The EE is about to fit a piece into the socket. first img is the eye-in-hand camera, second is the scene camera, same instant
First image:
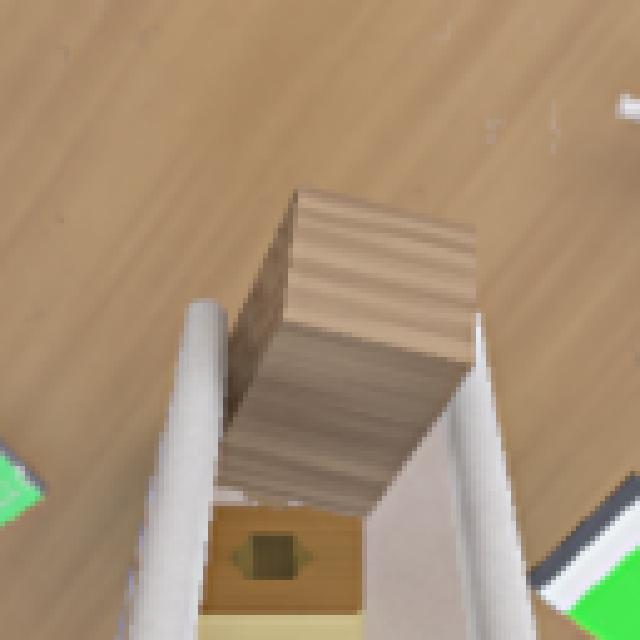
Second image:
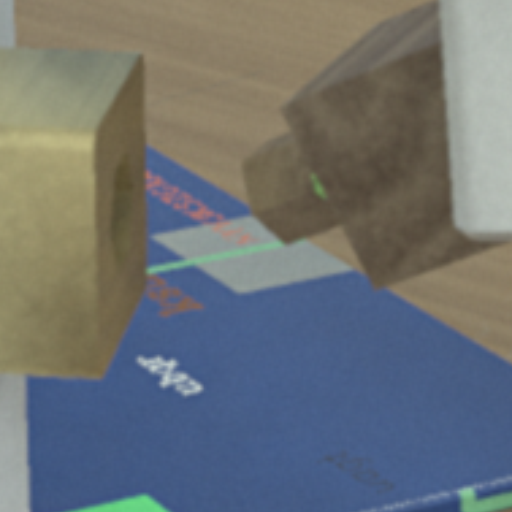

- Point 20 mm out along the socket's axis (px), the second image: (360, 223)
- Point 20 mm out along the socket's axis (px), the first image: (268, 414)

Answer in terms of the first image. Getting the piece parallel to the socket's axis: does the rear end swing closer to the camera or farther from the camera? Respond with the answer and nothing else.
Farther

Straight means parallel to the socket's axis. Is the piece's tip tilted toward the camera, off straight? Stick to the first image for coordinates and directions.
No.
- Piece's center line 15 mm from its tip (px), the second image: (419, 137)

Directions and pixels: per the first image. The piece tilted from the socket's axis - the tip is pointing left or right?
Left

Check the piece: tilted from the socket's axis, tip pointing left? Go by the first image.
Yes
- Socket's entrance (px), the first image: (271, 556)
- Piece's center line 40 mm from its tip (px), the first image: (371, 294)
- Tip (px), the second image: (273, 194)

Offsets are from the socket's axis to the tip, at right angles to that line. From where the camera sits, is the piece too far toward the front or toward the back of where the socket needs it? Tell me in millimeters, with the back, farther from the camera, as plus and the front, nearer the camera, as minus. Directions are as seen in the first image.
-2.2 mm

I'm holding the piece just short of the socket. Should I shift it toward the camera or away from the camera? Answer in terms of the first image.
I should shift it away from the camera.
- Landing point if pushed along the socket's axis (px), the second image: (121, 187)

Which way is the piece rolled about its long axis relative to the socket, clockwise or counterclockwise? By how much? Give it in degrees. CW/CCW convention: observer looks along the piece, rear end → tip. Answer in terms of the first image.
0°
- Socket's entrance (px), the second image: (122, 212)
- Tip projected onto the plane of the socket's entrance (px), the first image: (269, 567)
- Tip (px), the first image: (268, 477)
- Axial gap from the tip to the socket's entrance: 12.8 mm

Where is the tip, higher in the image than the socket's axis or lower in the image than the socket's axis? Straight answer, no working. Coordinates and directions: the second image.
Higher

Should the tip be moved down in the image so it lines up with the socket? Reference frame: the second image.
Yes
